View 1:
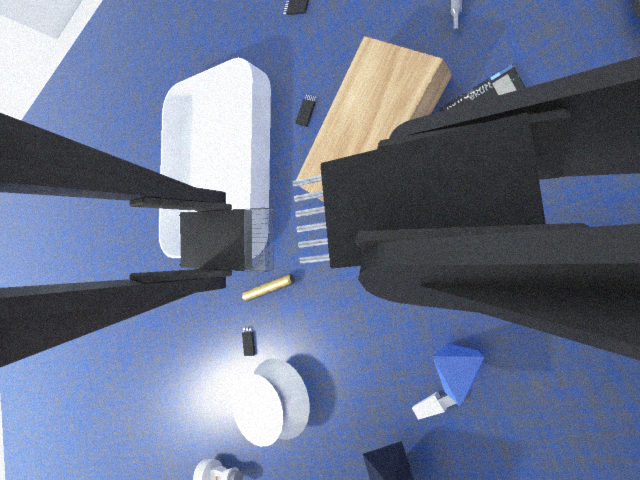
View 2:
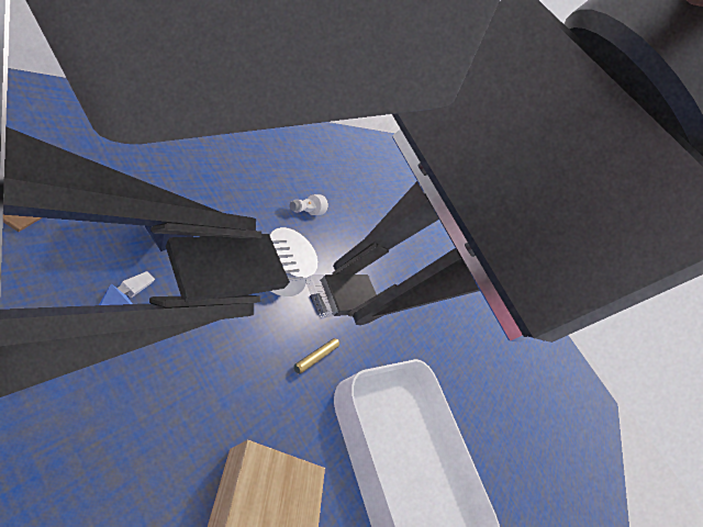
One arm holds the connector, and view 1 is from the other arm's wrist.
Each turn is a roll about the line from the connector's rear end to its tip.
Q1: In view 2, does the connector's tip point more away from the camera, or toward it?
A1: away
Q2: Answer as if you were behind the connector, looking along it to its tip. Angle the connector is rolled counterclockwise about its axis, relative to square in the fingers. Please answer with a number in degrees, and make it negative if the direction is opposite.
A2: 31.8
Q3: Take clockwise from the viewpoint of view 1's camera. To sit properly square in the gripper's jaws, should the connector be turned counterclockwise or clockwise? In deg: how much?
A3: 31.8° clockwise
